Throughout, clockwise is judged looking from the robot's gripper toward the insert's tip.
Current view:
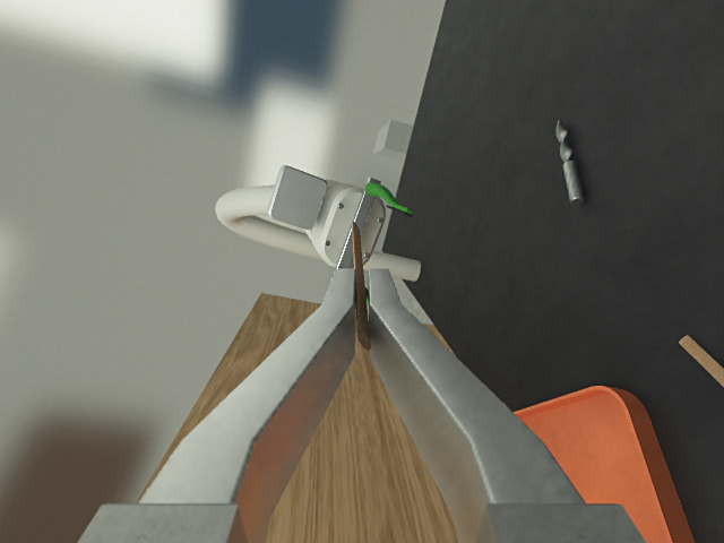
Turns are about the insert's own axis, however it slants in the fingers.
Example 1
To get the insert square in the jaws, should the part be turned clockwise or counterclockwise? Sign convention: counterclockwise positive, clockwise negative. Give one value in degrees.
-24
